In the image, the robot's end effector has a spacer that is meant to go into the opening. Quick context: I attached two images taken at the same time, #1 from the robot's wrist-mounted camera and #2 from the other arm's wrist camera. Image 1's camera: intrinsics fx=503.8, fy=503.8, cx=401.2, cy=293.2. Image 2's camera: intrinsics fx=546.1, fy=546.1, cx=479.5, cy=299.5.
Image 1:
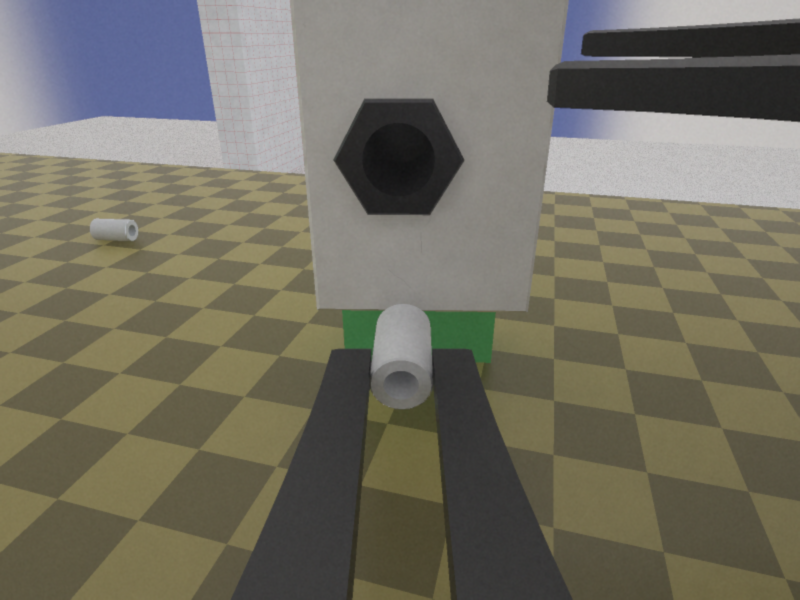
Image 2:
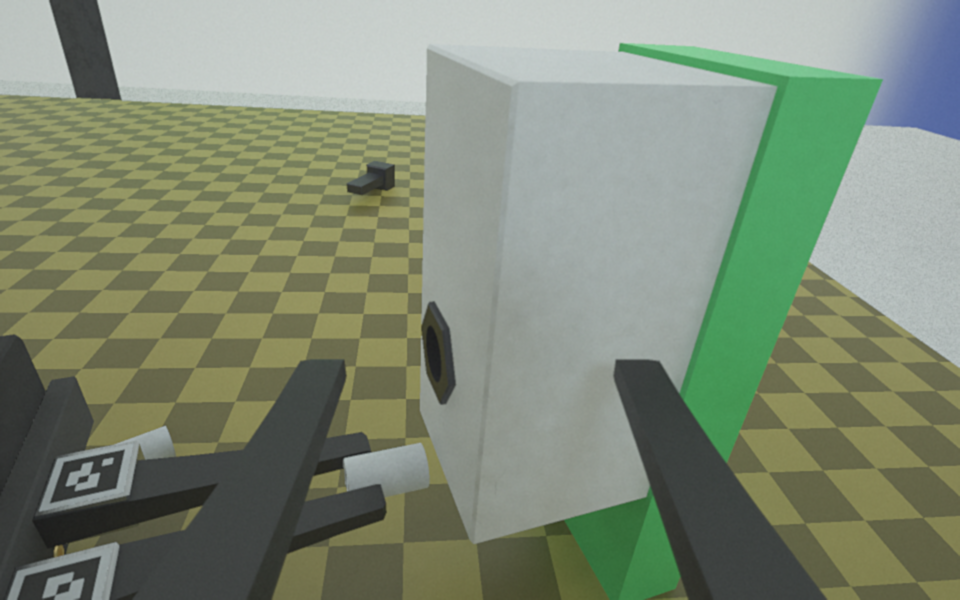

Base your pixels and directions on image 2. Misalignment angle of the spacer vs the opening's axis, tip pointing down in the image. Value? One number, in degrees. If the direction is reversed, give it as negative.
0
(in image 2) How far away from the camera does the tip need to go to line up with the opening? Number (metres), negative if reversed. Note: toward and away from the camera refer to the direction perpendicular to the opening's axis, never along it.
-0.022
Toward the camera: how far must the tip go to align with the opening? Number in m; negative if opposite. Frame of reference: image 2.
0.022
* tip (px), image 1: (403, 327)
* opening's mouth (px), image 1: (398, 160)
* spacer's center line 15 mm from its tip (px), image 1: (401, 371)
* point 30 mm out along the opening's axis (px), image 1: (391, 215)
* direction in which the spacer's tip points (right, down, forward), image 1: [0.02, -0.46, 0.89]
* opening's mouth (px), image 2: (433, 353)
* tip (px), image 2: (423, 465)
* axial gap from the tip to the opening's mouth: 0.002 m
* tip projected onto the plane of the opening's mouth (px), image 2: (430, 463)
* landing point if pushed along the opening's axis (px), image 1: (403, 322)
